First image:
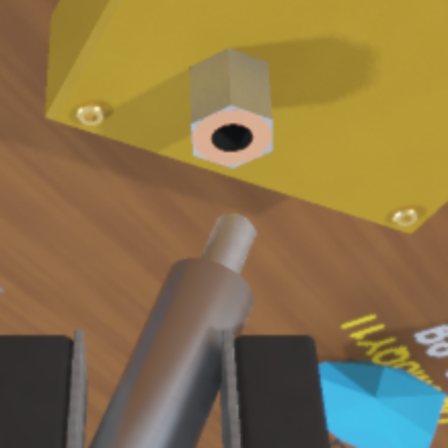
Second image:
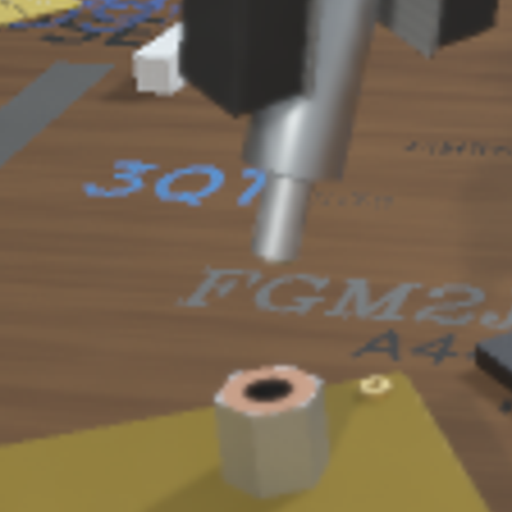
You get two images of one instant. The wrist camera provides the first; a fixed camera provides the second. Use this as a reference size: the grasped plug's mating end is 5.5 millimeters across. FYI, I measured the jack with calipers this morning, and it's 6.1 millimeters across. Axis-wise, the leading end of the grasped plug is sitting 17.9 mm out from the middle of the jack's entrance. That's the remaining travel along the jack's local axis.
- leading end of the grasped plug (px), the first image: (238, 223)
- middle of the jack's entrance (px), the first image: (232, 138)
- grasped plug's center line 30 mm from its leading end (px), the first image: (158, 410)
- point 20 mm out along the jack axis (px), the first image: (237, 251)
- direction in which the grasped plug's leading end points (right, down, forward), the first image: [0.35, -0.81, 0.46]
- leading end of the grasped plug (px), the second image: (272, 261)
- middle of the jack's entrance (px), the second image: (268, 390)
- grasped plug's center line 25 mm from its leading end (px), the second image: (316, 46)
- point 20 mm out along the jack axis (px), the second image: (253, 236)
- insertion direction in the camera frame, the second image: [0.03, 0.90, 0.44]
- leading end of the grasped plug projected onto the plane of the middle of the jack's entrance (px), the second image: (286, 399)
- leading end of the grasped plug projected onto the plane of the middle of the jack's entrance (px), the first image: (233, 121)
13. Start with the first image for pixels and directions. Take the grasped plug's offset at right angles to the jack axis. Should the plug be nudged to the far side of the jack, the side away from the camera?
Yes
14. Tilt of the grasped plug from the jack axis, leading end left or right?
right
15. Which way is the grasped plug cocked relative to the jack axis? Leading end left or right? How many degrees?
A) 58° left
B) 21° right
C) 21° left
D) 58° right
B
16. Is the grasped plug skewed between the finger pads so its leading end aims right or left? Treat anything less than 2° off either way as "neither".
right
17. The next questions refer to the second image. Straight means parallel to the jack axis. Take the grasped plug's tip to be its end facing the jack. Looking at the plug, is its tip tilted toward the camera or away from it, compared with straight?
toward
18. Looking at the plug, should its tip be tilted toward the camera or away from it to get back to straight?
away
